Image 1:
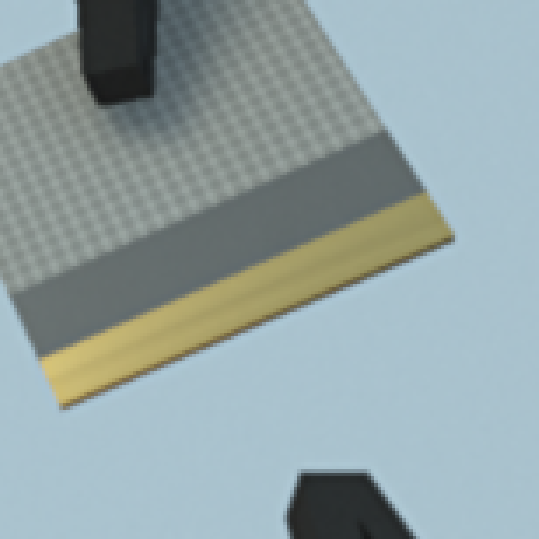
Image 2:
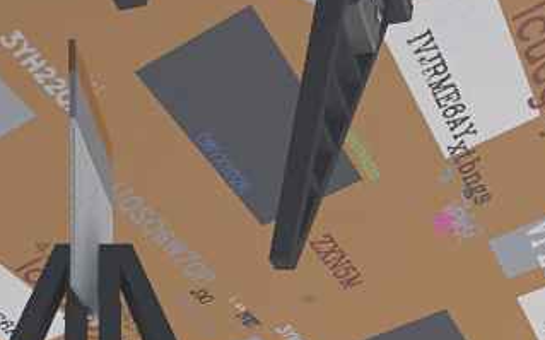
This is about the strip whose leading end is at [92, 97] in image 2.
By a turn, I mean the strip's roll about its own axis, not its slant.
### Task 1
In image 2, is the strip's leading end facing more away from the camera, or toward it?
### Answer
Away
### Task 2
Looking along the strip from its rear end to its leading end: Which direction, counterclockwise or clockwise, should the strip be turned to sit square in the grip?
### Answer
Clockwise
